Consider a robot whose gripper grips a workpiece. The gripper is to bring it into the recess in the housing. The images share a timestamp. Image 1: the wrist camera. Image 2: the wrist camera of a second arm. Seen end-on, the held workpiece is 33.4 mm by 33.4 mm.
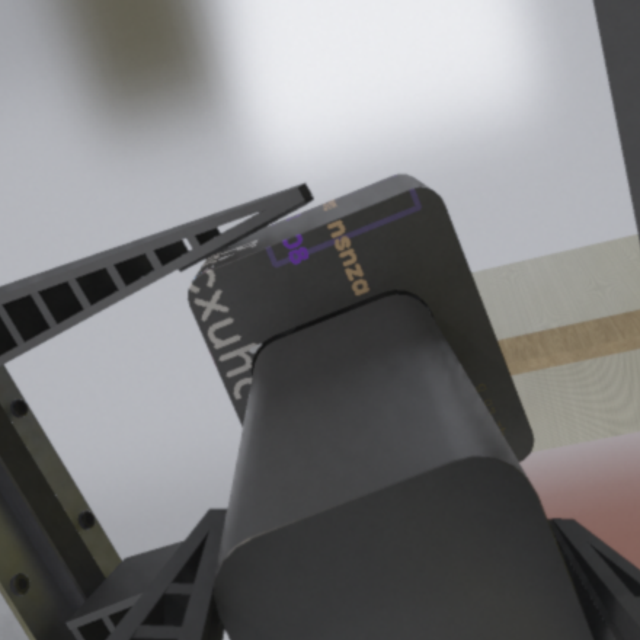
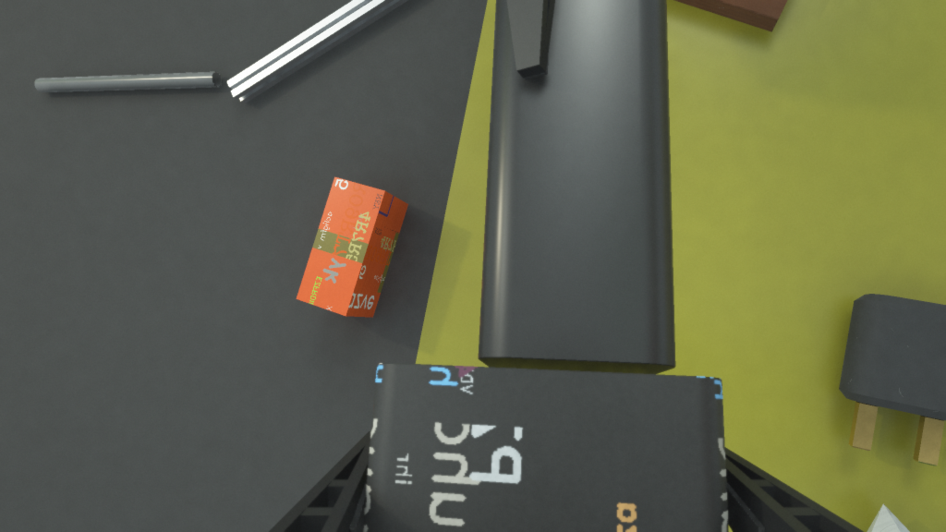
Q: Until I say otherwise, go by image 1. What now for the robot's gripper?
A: It's lined up and straight, so push it straight in.
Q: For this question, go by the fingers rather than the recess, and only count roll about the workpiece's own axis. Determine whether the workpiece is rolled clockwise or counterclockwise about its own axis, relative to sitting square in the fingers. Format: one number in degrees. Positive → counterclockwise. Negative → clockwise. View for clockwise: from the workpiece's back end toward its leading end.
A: 23.7
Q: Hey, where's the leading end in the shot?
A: (365, 403)
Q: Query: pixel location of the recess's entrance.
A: (363, 399)
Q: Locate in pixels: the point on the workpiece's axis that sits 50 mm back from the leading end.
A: (390, 528)
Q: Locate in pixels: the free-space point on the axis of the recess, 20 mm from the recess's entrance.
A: (371, 438)
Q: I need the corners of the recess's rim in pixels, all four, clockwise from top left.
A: (239, 349), (418, 277), (486, 450), (311, 516)
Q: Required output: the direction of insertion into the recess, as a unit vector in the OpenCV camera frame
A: [0.01, -0.17, 0.99]
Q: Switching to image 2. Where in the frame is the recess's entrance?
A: (572, 378)
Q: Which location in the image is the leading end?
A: (572, 367)
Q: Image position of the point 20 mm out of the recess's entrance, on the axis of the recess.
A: (573, 274)
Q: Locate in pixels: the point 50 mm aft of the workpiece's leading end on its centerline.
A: (575, 124)
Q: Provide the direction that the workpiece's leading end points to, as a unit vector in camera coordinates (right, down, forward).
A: [-0.05, 0.97, -0.23]
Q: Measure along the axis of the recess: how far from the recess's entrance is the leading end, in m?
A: 0.0020 m
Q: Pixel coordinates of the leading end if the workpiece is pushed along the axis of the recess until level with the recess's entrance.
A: (571, 378)
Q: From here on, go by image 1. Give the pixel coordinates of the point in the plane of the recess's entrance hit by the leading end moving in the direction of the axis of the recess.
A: (364, 399)
